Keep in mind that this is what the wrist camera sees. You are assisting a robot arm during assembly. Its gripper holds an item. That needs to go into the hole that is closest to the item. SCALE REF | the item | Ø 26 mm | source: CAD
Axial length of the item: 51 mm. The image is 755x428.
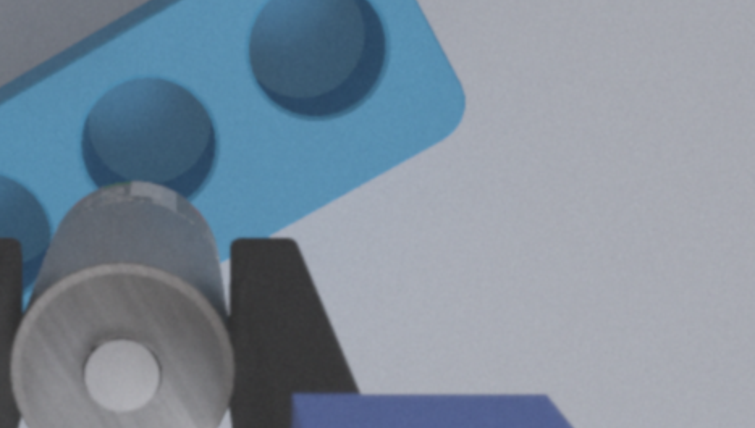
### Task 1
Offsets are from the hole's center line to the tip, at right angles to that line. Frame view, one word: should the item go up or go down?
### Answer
up

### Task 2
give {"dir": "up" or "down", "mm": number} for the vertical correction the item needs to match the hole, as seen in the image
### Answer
{"dir": "up", "mm": 6.3}

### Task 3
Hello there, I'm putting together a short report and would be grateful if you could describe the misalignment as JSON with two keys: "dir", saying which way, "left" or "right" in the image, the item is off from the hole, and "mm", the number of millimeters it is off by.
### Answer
{"dir": "left", "mm": 1.6}
